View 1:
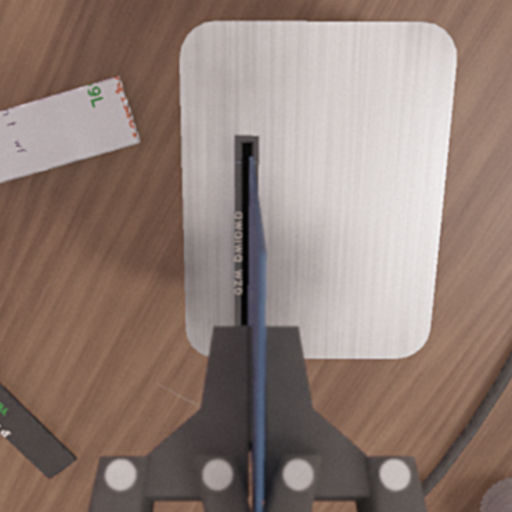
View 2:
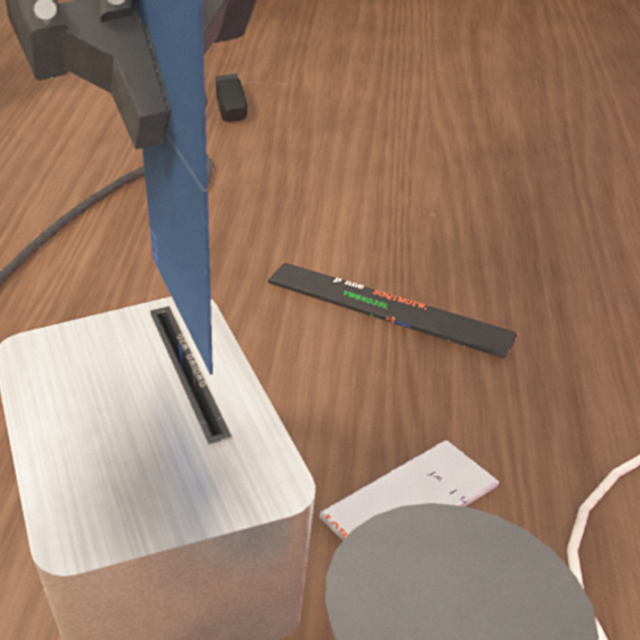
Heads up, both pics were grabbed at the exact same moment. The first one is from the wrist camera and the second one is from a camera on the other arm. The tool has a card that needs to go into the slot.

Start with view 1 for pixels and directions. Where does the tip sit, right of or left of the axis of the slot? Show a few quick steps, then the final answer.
Tip at (250, 264), slot at (246, 244)
Gap along the axis ≈ 20.5 mm
Pushed straight in, it lands at (249, 244)
Its miss has a component of 2.8 px right
Scale that way ≈ 3.56 px/mm
Offset = 2.8 / 3.56 = 0.8 mm
So: Right
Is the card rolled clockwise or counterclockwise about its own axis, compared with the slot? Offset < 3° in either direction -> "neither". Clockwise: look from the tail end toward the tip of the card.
neither
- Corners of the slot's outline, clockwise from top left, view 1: (241, 142), (252, 142), (250, 336), (240, 336)
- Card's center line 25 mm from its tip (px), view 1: (252, 297)
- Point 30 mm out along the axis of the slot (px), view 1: (248, 276)
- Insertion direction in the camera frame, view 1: [-0.01, -0.32, 0.95]
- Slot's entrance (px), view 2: (186, 367)
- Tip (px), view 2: (180, 311)
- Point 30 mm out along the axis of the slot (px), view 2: (181, 282)
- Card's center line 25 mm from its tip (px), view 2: (174, 231)
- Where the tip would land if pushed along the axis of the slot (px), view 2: (184, 367)
